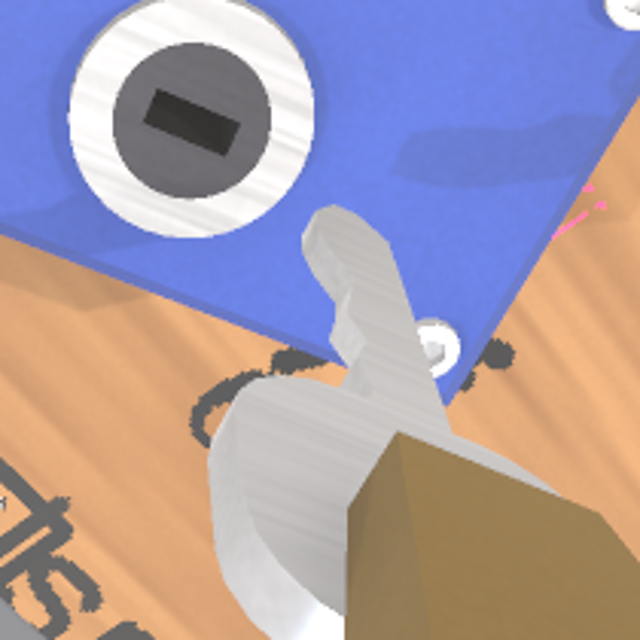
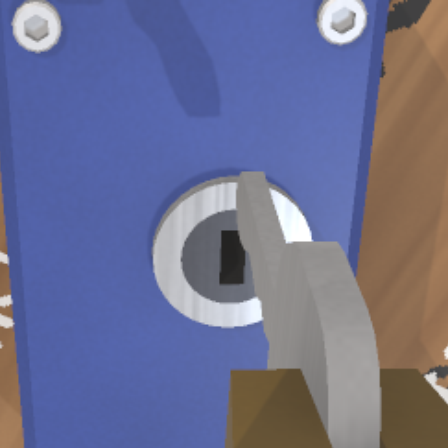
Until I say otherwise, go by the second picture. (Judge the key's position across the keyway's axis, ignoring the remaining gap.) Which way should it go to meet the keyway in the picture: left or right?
Left

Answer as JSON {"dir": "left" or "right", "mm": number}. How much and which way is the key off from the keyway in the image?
{"dir": "right", "mm": 3.4}

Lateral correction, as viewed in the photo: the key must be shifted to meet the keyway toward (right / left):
Left

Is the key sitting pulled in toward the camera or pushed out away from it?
Pulled in toward the camera, 11.6 mm.

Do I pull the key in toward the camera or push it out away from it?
Push it out away from the camera, 11.6 mm.
